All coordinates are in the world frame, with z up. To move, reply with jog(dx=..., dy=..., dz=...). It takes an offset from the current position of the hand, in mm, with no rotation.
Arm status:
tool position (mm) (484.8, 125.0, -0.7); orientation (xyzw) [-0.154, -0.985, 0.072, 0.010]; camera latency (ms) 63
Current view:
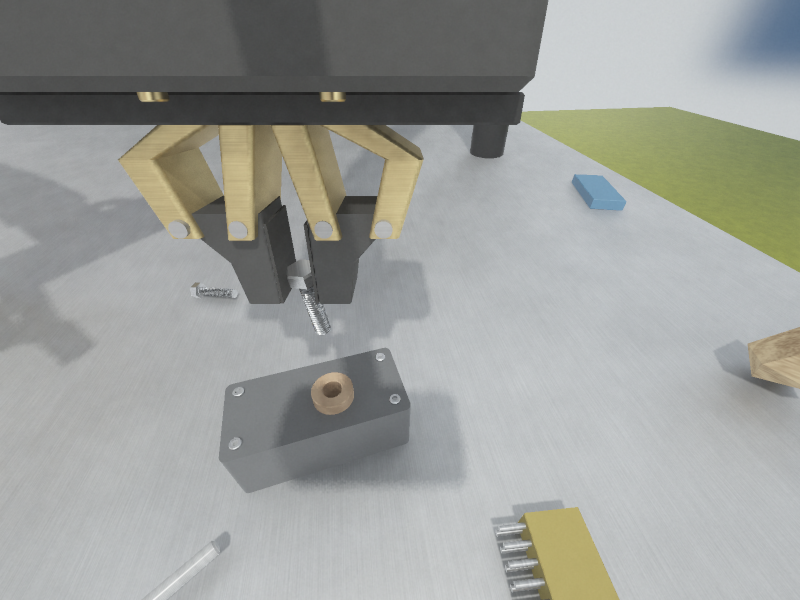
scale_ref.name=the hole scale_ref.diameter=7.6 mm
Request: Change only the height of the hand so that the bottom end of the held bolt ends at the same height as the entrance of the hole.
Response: jog(dx=0.0, dy=0.0, dz=-24.7)

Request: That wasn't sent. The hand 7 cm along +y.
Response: jog(dx=0.0, dy=70.0, dz=0.0)
